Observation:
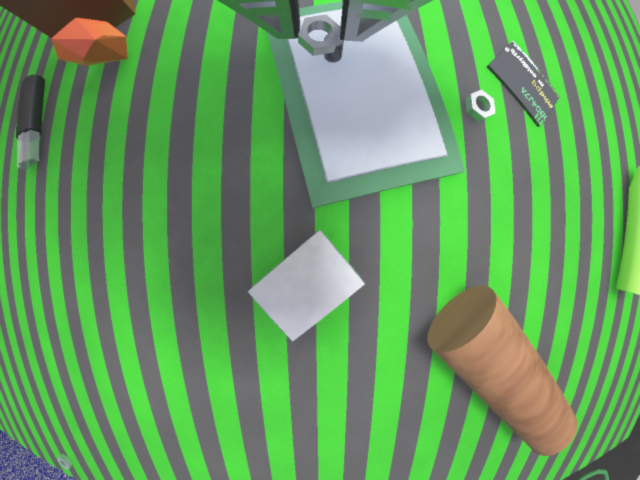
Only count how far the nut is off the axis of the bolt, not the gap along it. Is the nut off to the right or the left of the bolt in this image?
The left
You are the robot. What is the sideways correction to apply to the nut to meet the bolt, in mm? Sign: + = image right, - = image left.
+4 mm
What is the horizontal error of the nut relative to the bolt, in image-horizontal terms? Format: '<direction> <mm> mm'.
left 4 mm
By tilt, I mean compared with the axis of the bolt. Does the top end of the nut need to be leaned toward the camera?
No
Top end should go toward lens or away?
away
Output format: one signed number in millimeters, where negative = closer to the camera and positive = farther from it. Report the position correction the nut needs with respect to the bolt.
6
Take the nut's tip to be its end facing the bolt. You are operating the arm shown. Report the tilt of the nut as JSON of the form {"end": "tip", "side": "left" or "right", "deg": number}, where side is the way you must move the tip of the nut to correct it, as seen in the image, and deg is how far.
{"end": "tip", "side": "right", "deg": 5}
